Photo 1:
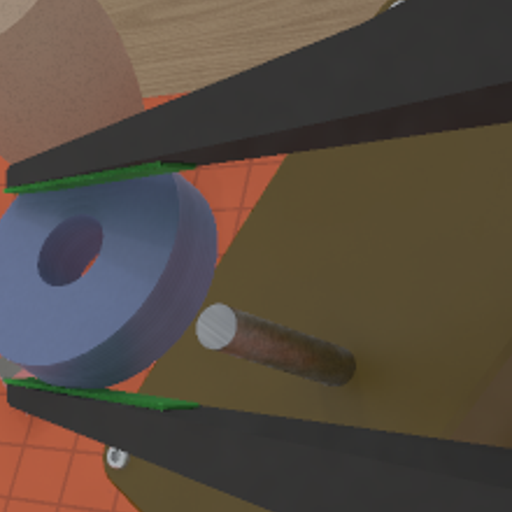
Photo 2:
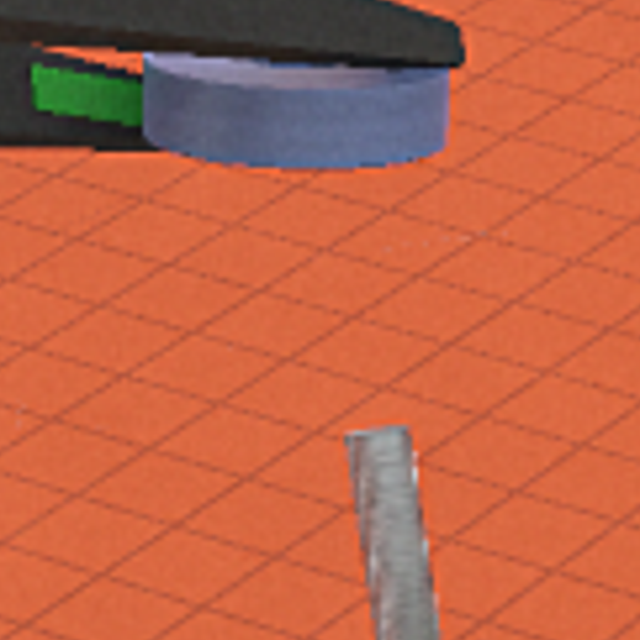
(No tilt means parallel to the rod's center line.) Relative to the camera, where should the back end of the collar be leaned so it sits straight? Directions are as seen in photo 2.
Away from the camera
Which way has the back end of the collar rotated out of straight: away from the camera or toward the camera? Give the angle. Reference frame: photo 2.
Toward the camera, 9°
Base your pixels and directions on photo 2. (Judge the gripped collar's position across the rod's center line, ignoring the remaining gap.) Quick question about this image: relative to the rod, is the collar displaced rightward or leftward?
It's displaced leftward.
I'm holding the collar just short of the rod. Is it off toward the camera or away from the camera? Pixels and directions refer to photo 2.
It's off toward the camera.
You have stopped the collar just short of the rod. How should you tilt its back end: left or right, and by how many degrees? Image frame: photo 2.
Left, 10°
